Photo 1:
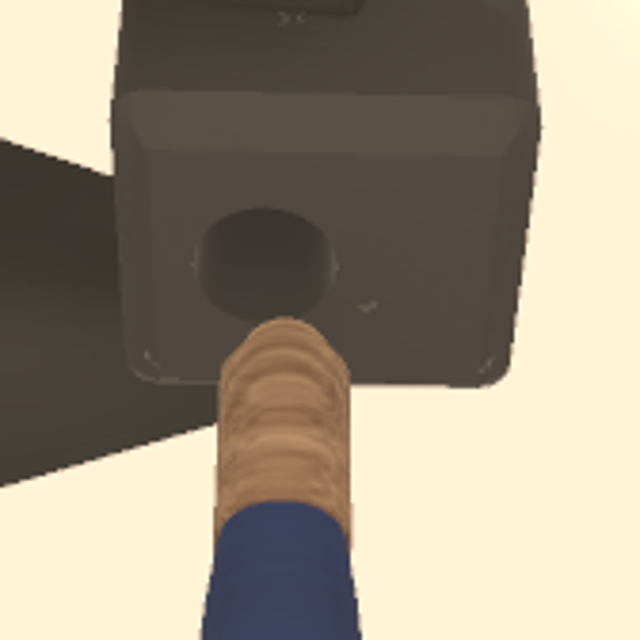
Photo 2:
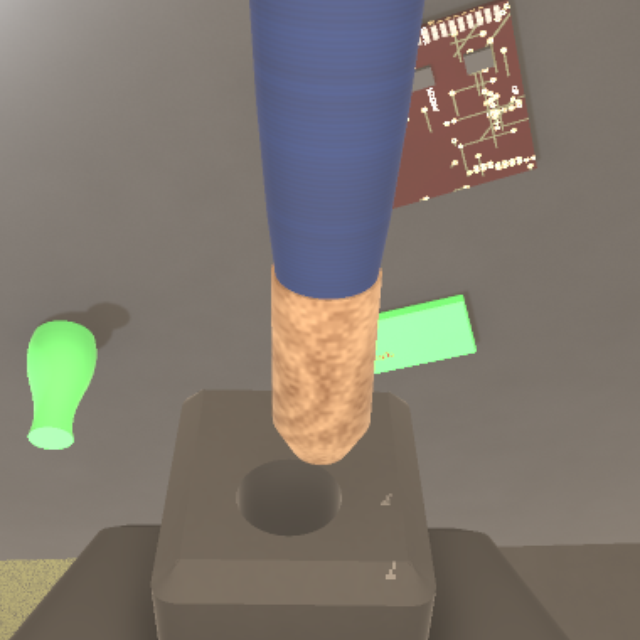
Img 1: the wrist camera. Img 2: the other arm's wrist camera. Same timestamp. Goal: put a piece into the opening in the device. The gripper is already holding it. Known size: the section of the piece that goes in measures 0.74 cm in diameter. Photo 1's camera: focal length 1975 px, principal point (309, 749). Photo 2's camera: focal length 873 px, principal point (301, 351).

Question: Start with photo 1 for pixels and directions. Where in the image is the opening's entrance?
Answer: (264, 266)
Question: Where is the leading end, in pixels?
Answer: (285, 348)
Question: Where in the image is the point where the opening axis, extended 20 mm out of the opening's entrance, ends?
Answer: (258, 513)
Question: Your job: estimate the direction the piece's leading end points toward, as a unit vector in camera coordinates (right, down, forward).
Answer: [0.00, -0.79, 0.61]
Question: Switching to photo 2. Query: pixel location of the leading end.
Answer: (320, 444)
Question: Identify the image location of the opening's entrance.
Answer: (289, 495)
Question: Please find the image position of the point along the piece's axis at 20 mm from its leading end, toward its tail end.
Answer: (328, 213)
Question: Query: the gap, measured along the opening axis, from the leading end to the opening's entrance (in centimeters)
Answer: 0.43
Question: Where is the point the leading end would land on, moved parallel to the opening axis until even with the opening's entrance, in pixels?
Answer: (318, 484)
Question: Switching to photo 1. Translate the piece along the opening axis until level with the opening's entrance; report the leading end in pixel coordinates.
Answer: (286, 299)
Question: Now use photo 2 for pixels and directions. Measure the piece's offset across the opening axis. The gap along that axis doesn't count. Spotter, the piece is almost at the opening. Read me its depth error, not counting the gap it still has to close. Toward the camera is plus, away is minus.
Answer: -1.3 mm
